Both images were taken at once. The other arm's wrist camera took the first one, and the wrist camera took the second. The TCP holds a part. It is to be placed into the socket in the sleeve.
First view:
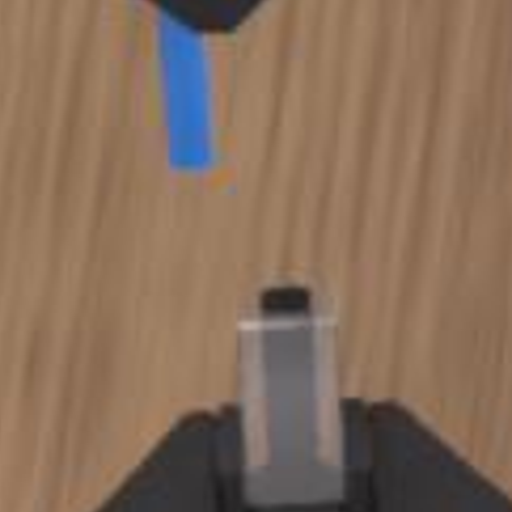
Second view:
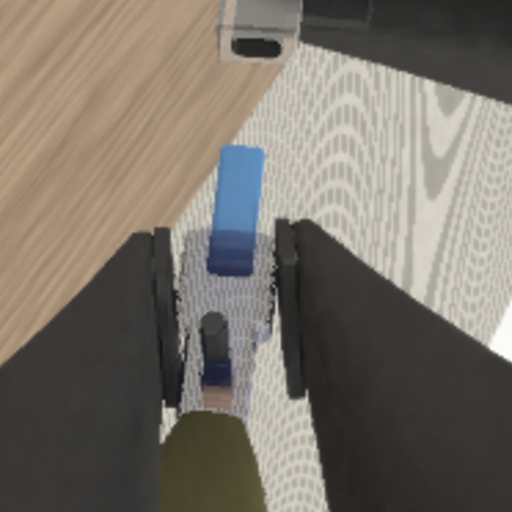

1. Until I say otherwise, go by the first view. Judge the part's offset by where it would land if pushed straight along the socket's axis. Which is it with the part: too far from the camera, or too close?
Too far from the camera, 0.6 mm.
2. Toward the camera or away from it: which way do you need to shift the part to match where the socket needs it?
Toward
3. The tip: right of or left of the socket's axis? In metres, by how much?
left, 0.0060 m
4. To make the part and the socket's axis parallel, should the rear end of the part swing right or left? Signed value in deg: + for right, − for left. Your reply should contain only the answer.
0
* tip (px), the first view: (190, 159)
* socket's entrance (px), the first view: (285, 300)
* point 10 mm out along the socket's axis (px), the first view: (277, 161)
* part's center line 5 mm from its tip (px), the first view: (184, 87)
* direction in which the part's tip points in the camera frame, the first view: [0.08, 0.92, 0.39]
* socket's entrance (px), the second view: (256, 48)
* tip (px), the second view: (243, 152)
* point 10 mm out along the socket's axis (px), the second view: (247, 120)
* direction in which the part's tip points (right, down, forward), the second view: [0.14, -0.89, 0.44]
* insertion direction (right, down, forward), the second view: [0.14, -0.88, 0.45]
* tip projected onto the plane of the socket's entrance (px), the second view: (252, 78)
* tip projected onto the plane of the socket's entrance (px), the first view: (200, 302)
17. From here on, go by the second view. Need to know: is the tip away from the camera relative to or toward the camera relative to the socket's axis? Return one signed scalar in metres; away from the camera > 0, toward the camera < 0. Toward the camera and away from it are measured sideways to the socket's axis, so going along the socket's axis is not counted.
0.0060
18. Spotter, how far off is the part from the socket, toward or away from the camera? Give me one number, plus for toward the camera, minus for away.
-6.0 mm
